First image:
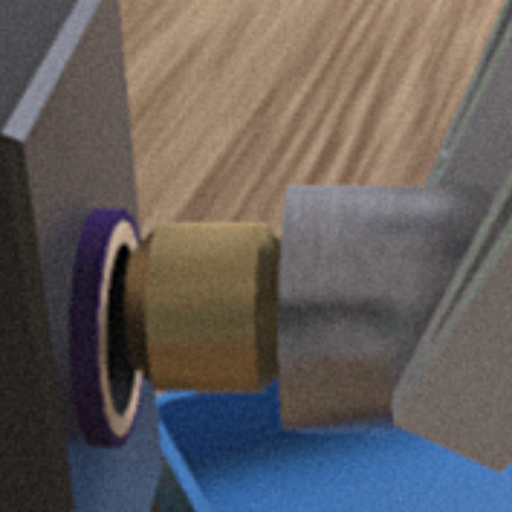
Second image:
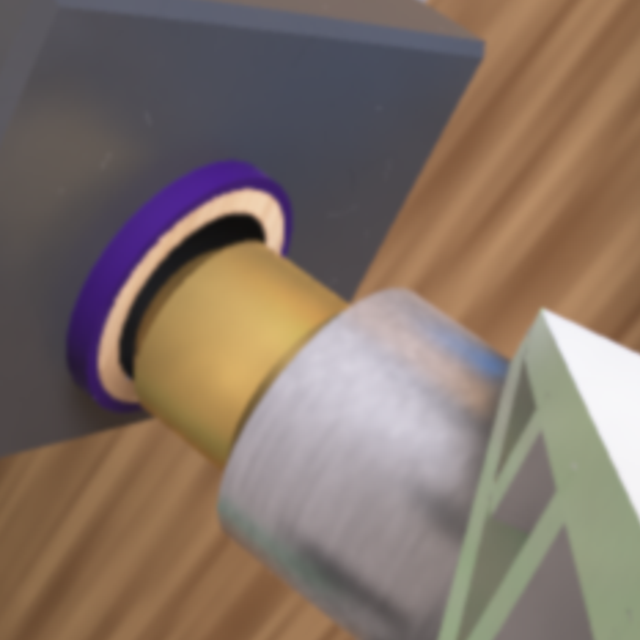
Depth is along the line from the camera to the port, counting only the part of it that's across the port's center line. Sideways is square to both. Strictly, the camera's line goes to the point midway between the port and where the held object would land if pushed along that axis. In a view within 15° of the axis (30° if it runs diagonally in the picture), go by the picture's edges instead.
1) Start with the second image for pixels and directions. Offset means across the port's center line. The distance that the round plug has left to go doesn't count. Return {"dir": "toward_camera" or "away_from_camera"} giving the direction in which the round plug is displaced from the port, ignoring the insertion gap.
{"dir": "toward_camera"}
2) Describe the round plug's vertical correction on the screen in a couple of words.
Move it up
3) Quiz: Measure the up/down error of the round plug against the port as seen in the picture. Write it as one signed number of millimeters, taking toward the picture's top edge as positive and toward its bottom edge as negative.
-1.2 mm
